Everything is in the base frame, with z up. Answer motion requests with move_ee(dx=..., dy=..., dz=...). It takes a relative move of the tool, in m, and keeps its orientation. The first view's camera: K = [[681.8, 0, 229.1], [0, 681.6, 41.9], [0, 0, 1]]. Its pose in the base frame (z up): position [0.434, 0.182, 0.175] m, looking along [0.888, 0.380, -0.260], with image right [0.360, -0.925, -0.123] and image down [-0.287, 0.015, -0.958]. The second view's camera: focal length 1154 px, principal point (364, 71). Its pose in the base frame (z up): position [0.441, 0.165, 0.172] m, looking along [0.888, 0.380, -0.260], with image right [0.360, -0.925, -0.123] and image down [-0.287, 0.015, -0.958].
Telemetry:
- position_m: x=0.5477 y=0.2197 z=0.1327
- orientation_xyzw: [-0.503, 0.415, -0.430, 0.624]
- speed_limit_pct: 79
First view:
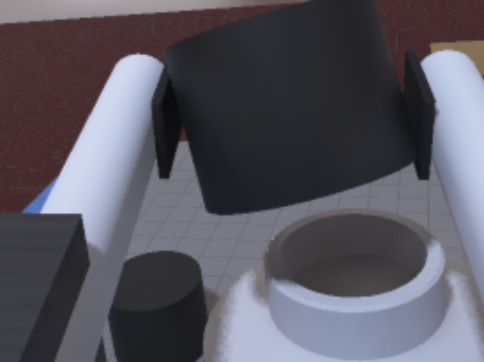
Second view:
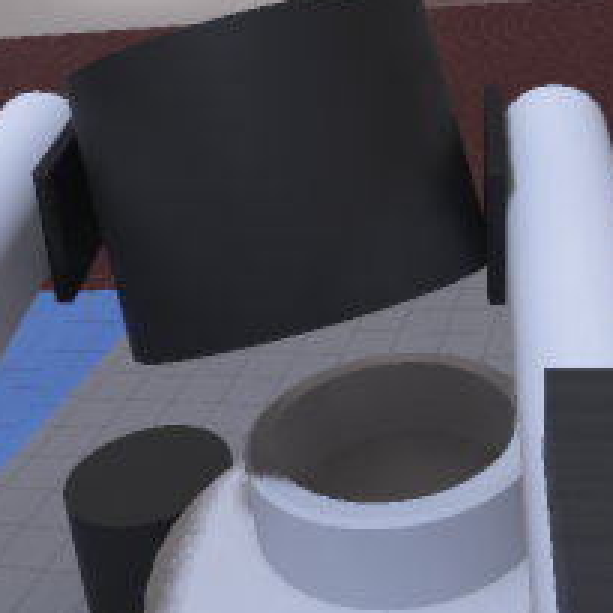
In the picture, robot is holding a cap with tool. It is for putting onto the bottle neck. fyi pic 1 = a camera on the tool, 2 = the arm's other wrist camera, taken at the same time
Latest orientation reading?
[-0.503, 0.415, -0.430, 0.624]
